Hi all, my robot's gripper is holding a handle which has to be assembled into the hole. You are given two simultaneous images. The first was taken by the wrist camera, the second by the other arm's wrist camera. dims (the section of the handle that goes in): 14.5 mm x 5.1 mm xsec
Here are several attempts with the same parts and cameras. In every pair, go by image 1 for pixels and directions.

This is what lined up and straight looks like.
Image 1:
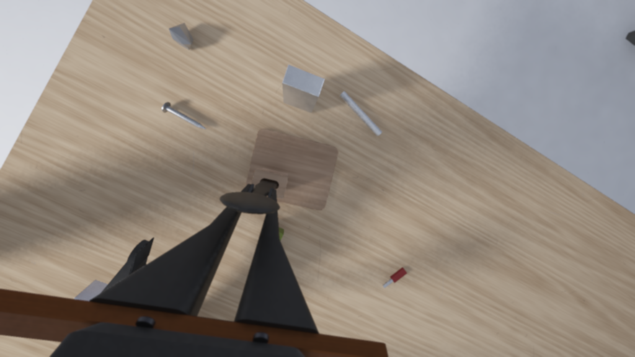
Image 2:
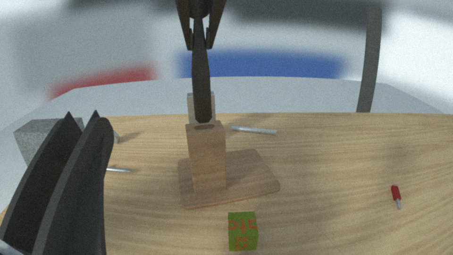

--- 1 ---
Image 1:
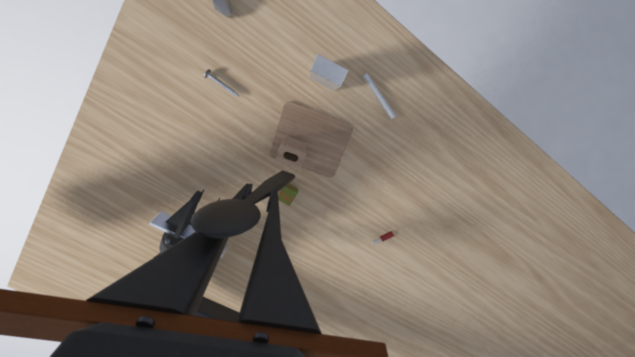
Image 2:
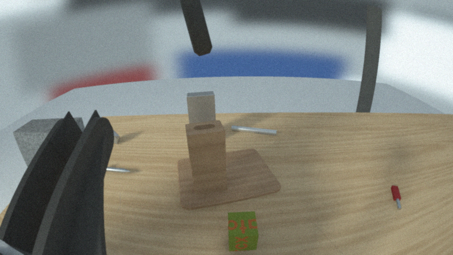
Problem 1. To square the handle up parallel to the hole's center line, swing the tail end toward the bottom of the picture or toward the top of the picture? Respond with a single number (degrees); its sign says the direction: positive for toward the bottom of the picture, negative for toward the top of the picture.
+4
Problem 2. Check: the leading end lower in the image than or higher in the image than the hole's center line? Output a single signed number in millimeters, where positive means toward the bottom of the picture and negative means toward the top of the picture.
+3.6
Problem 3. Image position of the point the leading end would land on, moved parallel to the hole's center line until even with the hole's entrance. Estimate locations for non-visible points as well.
x=292, y=159
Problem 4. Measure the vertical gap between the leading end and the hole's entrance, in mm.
60.4

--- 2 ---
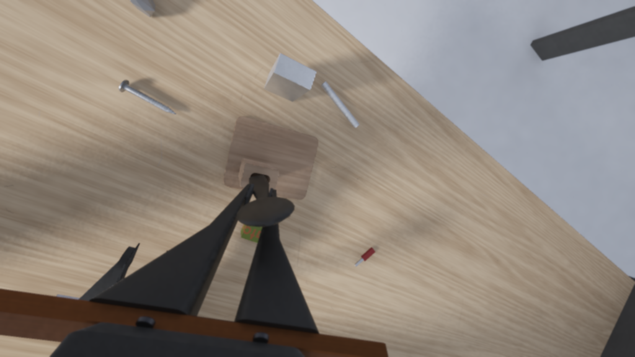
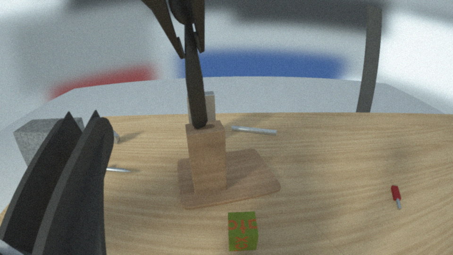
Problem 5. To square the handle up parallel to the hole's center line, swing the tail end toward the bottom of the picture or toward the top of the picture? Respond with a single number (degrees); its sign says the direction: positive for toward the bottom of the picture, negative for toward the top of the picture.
0
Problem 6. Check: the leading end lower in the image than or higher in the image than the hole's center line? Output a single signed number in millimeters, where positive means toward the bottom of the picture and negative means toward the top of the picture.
-0.8
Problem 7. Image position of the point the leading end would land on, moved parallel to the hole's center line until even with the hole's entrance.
x=257, y=177
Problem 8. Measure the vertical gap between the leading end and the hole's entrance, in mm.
0.4

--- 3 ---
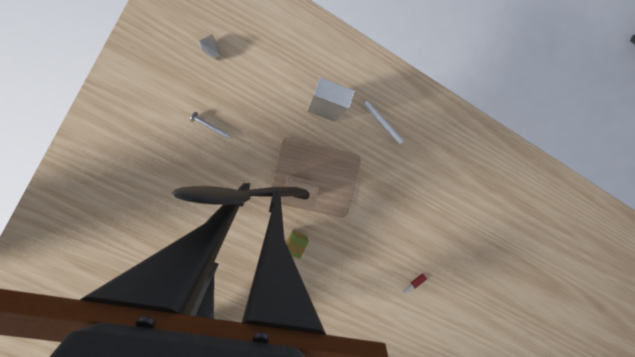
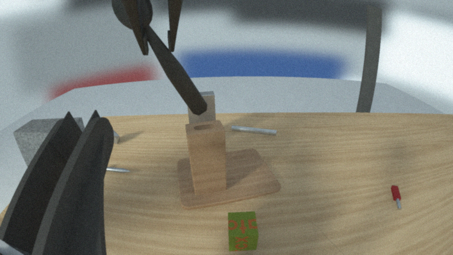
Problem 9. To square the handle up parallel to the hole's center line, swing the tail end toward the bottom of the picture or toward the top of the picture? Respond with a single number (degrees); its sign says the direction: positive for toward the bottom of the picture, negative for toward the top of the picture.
+5
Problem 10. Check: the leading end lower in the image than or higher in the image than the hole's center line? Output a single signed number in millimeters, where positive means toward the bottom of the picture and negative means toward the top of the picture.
-4.4
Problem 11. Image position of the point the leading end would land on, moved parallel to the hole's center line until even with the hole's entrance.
x=301, y=189
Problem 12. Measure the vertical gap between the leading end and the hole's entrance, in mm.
11.5

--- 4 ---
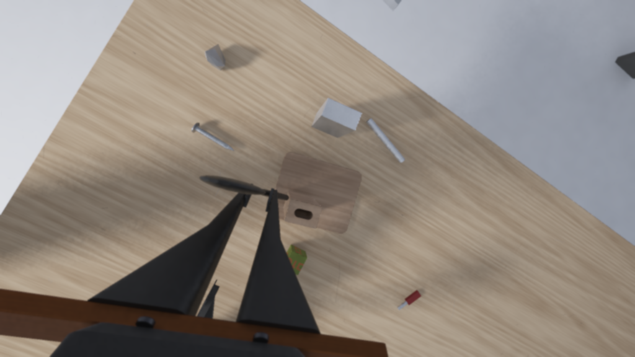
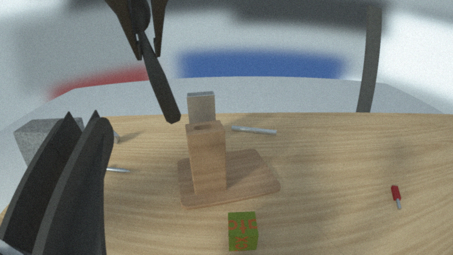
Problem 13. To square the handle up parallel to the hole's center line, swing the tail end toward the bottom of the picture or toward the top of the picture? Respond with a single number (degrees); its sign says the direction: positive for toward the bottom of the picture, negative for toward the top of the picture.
+11
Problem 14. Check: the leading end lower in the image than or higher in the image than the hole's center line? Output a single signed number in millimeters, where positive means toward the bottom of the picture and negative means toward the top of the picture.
-17.6
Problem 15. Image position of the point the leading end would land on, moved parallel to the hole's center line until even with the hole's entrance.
x=282, y=196
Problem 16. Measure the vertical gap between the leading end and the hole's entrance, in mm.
2.7
